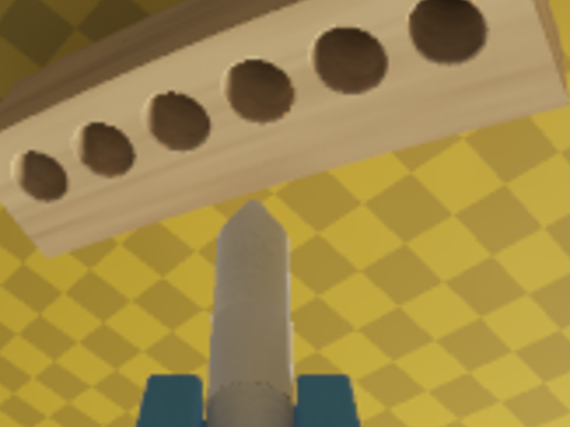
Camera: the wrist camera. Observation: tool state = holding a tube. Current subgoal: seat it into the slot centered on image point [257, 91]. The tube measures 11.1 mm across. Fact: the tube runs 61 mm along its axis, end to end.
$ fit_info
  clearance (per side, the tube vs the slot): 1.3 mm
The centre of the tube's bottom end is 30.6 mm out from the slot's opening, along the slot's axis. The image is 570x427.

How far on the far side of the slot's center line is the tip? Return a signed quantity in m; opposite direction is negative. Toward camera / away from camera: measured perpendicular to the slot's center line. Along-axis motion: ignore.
0.0016
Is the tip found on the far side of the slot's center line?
yes
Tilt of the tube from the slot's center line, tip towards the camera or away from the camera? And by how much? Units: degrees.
away, 8°
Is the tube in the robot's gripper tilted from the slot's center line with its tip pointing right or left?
left
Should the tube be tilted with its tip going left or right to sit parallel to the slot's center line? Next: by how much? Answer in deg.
right, 10°
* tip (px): (253, 206)
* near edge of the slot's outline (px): (268, 63)
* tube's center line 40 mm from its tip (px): (250, 378)
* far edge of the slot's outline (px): (247, 118)
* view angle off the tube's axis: 34°
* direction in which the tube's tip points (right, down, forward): [0.02, -0.73, 0.68]
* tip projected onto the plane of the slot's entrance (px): (288, 111)
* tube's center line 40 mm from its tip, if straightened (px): (187, 388)
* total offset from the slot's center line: 0.0071 m
